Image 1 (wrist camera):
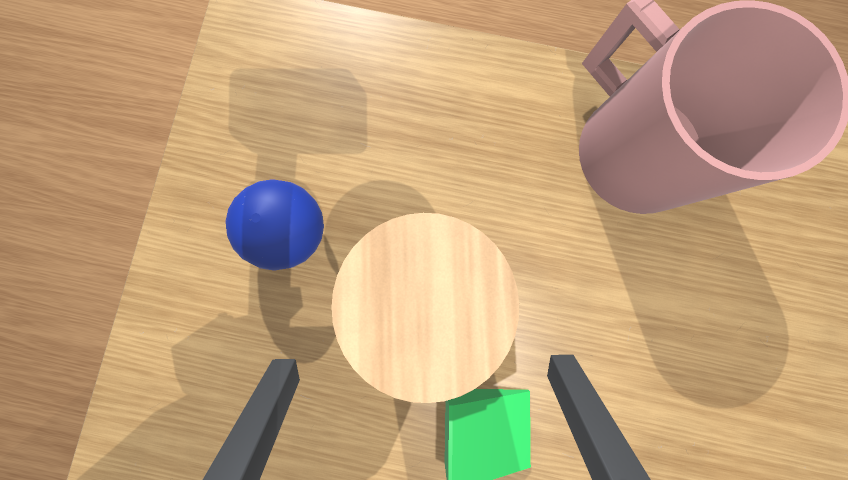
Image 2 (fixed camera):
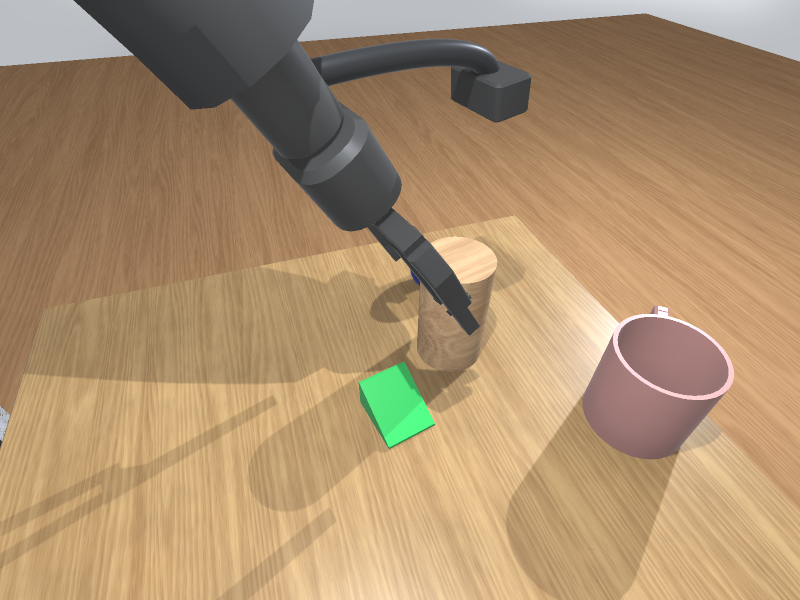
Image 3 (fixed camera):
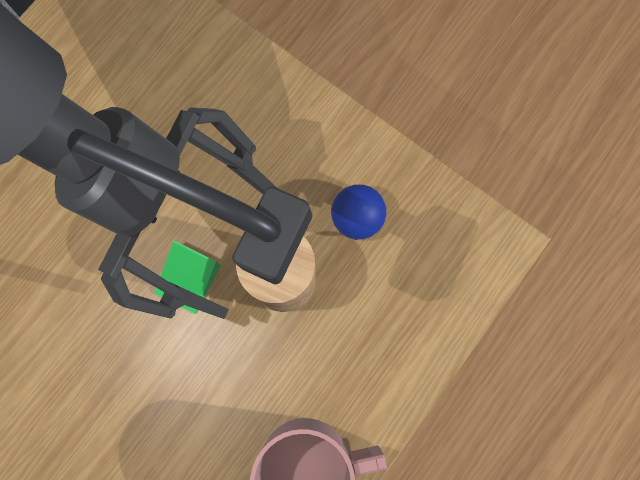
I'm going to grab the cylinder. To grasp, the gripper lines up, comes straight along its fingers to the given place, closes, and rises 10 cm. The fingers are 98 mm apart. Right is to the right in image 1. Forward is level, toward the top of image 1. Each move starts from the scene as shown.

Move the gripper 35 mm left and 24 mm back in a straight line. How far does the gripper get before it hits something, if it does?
All the way

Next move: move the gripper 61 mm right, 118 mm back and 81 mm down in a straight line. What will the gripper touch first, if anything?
Nothing

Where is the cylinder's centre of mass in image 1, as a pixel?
(424, 295)

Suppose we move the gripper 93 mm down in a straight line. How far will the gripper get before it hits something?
About 88 mm

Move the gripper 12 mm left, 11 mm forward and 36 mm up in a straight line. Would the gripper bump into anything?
No.

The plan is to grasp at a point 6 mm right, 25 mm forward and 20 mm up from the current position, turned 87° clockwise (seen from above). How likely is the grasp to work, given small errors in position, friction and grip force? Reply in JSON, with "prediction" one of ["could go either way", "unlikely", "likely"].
{"prediction": "likely"}

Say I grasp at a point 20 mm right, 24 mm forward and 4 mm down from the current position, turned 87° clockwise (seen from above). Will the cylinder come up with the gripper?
Yes.

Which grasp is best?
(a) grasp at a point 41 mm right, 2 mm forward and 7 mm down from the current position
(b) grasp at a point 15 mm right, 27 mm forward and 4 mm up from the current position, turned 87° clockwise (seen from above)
(b)

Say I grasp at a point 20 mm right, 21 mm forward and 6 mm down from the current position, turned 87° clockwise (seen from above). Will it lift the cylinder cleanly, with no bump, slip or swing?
Yes.

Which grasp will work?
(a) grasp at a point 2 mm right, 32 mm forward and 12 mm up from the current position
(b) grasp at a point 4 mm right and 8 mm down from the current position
(a)

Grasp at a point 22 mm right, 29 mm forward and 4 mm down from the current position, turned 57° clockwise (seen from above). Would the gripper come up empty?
No.
